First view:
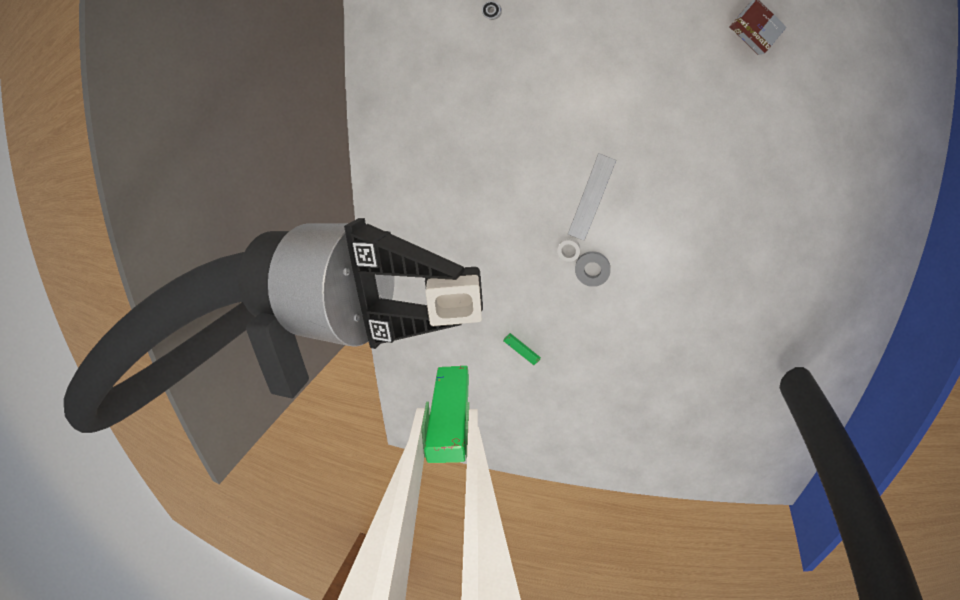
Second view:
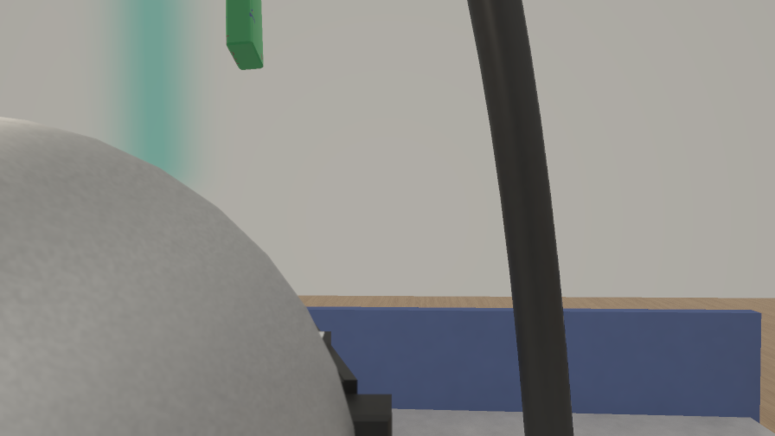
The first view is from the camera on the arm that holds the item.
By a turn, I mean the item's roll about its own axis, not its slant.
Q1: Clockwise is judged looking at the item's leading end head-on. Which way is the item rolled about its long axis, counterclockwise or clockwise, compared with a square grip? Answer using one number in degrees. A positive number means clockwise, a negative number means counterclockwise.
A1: 4
